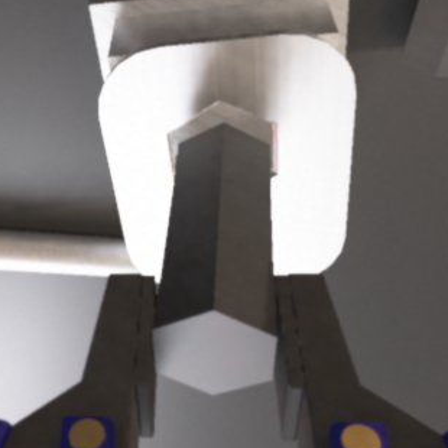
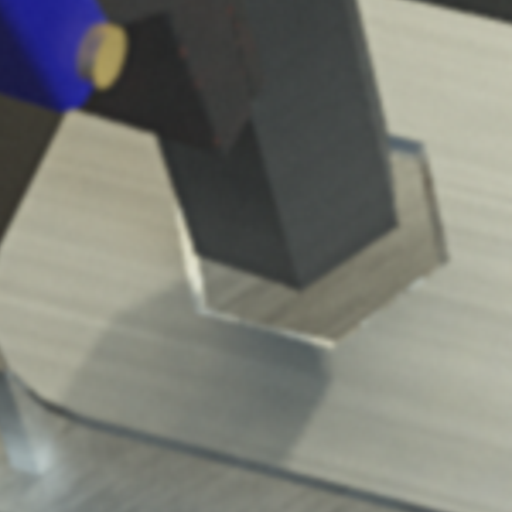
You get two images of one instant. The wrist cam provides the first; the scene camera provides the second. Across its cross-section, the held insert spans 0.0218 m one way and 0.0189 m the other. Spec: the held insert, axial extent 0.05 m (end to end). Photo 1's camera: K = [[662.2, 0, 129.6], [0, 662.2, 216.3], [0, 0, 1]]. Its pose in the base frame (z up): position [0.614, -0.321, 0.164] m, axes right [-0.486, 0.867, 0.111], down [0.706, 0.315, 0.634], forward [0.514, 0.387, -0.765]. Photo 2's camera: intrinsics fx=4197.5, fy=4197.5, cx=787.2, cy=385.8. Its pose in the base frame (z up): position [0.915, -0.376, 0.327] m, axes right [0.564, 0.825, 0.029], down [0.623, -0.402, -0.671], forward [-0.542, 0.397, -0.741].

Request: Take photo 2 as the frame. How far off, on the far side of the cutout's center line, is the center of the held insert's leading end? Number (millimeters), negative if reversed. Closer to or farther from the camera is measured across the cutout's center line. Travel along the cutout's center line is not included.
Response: 0.5

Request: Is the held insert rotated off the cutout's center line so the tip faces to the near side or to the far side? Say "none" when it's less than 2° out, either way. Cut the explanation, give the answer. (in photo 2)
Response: far side

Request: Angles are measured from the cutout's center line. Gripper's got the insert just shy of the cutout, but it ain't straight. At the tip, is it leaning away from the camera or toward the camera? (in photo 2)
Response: Away

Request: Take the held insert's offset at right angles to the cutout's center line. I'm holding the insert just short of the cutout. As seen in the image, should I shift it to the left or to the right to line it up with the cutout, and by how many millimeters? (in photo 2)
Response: To the right, 1.1 mm

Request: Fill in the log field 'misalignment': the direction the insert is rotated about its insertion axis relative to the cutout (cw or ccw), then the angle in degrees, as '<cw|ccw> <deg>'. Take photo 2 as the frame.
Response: cw 4.4

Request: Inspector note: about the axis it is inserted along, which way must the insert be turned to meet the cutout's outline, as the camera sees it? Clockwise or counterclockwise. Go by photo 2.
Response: counterclockwise
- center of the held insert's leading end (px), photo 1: (223, 164)
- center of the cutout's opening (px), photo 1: (223, 154)
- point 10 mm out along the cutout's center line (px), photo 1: (224, 182)
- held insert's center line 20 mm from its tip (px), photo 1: (219, 228)
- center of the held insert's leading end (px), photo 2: (291, 190)
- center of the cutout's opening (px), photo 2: (310, 225)
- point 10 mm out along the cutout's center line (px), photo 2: (297, 163)
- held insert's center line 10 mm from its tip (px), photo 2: (275, 133)
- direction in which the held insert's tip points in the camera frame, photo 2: [0.04, 0.47, 0.88]
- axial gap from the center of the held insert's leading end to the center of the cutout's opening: 5.4 mm
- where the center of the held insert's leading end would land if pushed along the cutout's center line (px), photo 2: (298, 223)
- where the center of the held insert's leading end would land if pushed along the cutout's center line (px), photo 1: (222, 150)
